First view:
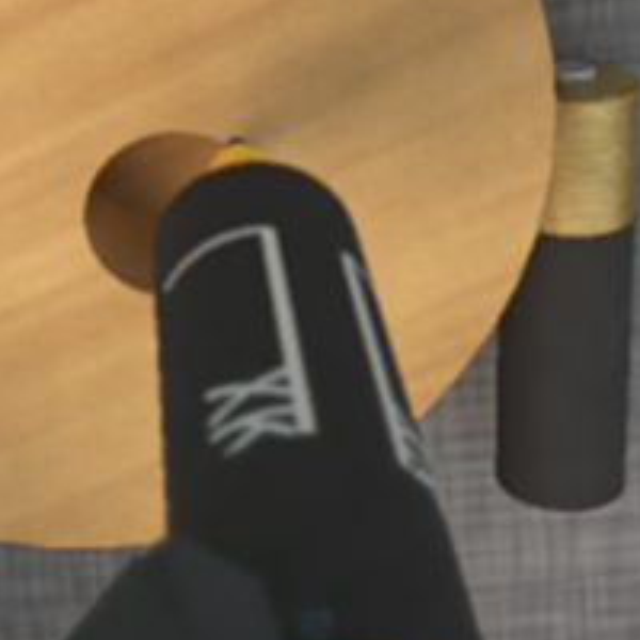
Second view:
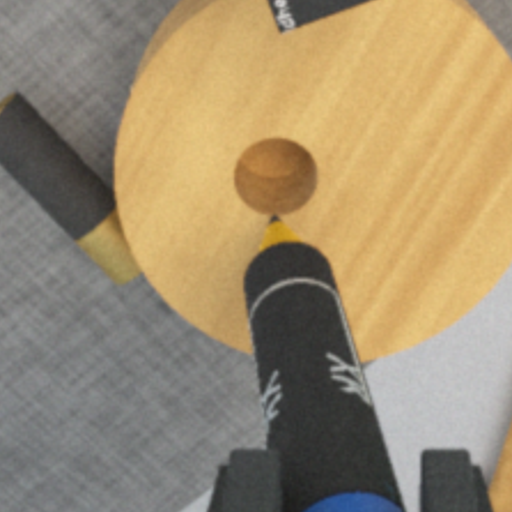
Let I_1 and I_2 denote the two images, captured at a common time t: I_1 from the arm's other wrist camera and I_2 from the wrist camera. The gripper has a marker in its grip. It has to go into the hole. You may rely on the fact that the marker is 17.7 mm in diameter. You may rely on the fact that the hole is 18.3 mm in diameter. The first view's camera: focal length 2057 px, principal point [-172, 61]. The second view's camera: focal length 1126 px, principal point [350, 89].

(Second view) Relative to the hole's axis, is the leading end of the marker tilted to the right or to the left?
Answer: left

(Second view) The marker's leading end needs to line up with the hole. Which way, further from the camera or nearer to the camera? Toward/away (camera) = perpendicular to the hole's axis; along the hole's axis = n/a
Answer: nearer

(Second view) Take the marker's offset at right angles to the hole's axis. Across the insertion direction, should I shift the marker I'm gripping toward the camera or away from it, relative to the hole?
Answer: I should shift it toward the camera.

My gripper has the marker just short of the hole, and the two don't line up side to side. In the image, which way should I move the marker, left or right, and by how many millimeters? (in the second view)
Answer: Right, 1 mm

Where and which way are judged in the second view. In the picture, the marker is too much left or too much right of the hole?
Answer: Too much left

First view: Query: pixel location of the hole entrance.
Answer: [174, 215]

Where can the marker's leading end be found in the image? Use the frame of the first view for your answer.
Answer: [235, 145]

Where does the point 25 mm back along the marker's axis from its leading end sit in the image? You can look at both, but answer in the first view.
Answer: [252, 239]

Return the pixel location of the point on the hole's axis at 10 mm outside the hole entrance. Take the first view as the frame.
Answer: [183, 256]

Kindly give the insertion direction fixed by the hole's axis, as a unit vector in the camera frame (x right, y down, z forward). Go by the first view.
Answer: [0.07, -0.33, 0.94]

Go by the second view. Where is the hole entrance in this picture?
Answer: [276, 177]

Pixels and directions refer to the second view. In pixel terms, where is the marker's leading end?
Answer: [274, 218]

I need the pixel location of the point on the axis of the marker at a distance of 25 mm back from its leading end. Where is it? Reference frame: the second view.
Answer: [286, 272]

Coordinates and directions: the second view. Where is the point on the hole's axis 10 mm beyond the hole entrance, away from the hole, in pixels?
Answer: [277, 196]

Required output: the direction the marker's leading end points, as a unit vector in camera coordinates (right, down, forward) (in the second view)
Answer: [-0.16, -0.32, 0.94]

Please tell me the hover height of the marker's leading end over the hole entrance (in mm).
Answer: 0

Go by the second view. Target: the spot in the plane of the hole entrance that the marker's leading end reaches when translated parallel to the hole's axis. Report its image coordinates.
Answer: [274, 218]

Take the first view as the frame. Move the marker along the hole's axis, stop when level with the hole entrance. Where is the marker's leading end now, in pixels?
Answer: [235, 144]
